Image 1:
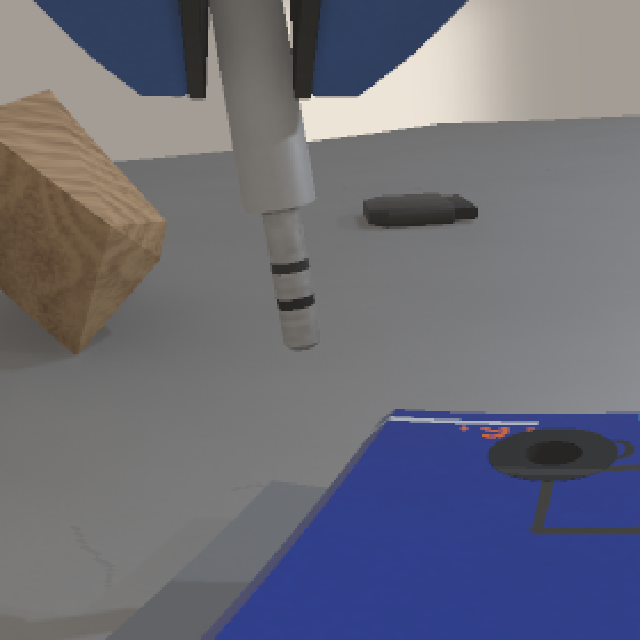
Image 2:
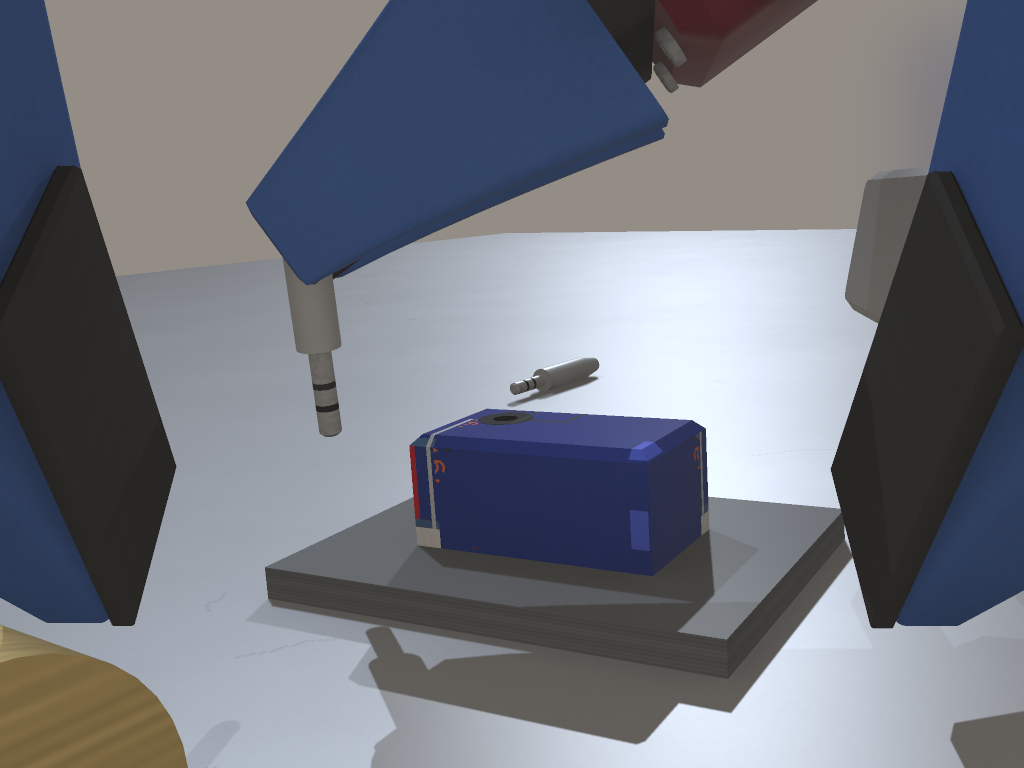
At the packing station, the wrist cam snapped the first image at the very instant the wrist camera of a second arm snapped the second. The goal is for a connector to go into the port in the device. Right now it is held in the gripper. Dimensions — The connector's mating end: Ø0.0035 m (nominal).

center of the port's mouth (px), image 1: (552, 453)
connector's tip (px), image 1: (303, 346)
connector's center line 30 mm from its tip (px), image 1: (251, 35)
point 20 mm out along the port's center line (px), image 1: (557, 176)
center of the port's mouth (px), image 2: (505, 418)
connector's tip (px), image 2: (331, 434)
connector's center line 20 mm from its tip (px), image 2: (313, 308)
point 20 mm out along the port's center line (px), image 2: (497, 298)
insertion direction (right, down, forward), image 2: [0.06, 0.98, 0.18]
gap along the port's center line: 2.0 mm
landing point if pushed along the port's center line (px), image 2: (332, 446)
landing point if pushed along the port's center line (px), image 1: (303, 365)

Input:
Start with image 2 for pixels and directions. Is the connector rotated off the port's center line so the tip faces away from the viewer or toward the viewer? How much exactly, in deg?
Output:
away, 7.6°

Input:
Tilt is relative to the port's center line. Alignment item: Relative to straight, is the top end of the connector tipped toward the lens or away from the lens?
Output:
The top end is tipped 7.6° toward the lens.

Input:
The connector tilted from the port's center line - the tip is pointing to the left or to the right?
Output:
right

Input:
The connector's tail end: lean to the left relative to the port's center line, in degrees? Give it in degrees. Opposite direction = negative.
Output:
1.8

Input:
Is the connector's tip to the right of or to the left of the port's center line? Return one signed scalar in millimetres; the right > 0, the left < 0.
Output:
-27.9

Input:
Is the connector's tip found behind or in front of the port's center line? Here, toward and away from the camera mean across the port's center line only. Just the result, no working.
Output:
in front
